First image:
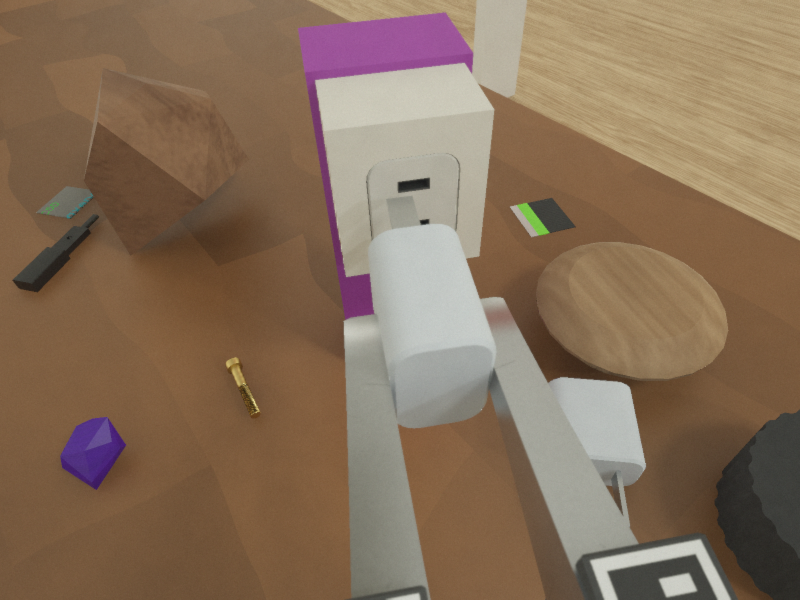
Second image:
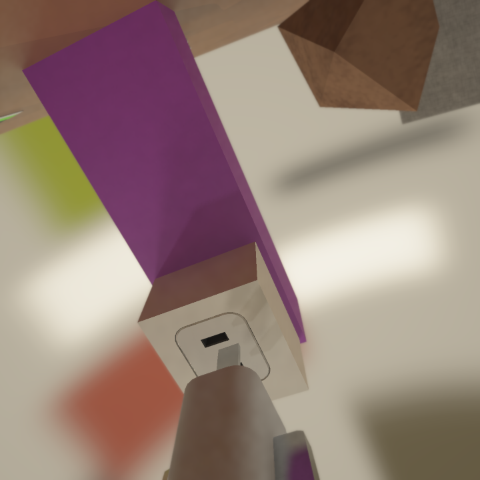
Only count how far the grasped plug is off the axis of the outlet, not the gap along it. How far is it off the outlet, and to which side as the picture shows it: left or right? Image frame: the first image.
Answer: 4.4 mm to the left
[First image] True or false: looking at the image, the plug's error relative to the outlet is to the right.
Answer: False
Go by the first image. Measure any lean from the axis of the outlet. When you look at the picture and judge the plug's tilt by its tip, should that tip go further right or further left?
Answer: The tip should go further left.
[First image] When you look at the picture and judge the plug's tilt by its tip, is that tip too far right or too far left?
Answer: The tip is too far right.
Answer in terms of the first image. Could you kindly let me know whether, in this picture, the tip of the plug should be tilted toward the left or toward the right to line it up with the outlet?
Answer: The tip should be tilted toward the left.
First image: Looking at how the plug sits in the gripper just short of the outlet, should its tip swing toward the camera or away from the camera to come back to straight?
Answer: Its tip should swing 3° away from the camera.
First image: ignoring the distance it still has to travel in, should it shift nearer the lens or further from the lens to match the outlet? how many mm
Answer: further from the lens, 1.7 mm
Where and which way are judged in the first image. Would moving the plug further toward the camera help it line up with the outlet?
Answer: No
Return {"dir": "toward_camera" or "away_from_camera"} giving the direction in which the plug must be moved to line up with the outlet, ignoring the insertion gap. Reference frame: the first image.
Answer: {"dir": "away_from_camera"}
